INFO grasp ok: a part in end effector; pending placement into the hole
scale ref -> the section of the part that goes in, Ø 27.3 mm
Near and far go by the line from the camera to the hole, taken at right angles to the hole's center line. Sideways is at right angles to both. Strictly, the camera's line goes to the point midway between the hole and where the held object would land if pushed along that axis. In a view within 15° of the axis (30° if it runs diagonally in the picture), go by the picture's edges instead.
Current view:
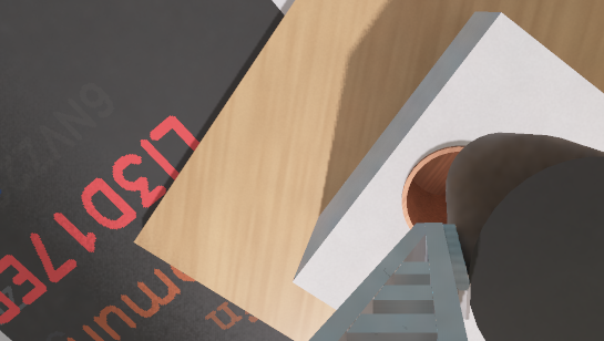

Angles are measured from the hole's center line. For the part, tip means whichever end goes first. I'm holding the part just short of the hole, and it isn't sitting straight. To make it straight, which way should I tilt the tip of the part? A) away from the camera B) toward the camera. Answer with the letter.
B
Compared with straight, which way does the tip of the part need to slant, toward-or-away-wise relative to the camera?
Toward the camera
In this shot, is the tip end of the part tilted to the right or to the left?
It's tilted to the left.
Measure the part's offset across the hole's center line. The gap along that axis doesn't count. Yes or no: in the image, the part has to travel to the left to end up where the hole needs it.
Yes
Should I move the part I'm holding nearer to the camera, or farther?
I should move it farther.
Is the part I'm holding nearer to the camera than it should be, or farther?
It's nearer than it should be.
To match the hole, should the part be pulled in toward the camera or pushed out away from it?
Pushed out
